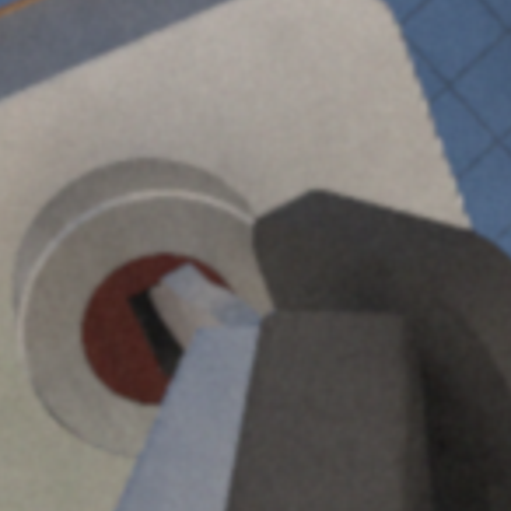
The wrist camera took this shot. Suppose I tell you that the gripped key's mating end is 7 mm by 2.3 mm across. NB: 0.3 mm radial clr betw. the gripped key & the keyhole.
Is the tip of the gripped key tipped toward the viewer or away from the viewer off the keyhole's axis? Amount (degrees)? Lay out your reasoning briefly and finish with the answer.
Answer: Tip at [167, 295]
30 mm back along its center line: [324, 386]
If it were straight, that would be at [245, 471]
The difference has a component of 41.5 px toward the viewer
At about 15.0 px/mm, that's 41.5 / 15.0 = 2.8 mm
Its back end leans asin(2.8 / 30) = 5° that way, so its tip points away from the viewer
So: away, 5°
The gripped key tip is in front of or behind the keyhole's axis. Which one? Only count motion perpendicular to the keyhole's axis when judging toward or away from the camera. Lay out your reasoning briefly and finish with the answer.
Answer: Tip at [167, 295], keyhole at [162, 331]
Gap along the axis ≈ 0.5 mm
Pushed straight in, it lands at [166, 293]
Its miss has a component of 33.0 px toward the viewer
Scale that way ≈ 11.92 px/mm
Offset = 33.0 / 11.92 = 2.8 mm
So: in front
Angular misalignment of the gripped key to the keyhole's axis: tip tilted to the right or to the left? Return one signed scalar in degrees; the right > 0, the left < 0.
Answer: -12
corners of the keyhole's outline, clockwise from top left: [125, 297], [159, 282], [197, 363], [164, 378]
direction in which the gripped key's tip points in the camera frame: [-0.54, -0.07, 0.84]
